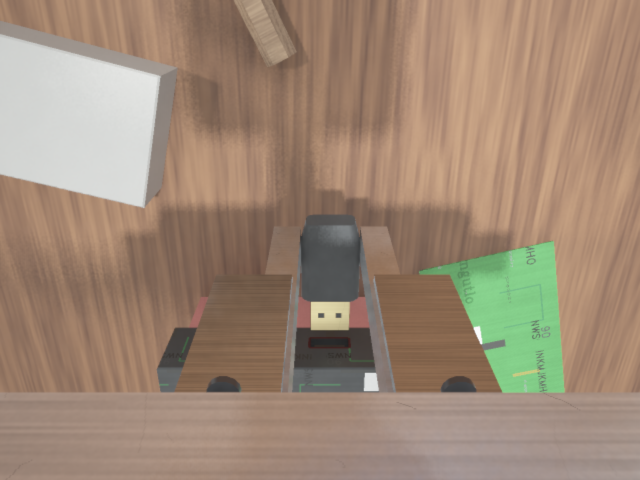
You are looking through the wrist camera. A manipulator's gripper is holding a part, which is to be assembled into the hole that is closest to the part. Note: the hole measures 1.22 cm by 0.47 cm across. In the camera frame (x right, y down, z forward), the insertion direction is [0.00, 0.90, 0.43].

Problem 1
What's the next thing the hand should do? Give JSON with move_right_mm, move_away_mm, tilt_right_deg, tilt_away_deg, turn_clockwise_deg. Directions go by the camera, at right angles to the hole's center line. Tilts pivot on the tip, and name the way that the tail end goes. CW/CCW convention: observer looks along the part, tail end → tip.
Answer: {"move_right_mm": 0.0, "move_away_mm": 0.0, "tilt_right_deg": 0, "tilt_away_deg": 0, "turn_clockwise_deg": 0}
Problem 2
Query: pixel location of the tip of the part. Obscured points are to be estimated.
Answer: (329, 326)
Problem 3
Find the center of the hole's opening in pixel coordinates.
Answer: (329, 342)
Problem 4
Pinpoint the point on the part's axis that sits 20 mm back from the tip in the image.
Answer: (330, 270)
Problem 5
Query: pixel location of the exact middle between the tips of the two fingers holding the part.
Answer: (330, 239)
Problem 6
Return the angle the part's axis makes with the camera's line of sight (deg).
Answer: 55°
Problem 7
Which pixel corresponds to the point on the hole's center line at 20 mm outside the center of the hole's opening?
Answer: (329, 289)
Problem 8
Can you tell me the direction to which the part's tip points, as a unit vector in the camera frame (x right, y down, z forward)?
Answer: [0.00, 0.91, 0.42]
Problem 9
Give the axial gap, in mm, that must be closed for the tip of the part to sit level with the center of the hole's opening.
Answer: 6.3 mm
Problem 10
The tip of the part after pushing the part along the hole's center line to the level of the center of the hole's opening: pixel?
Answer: (329, 342)
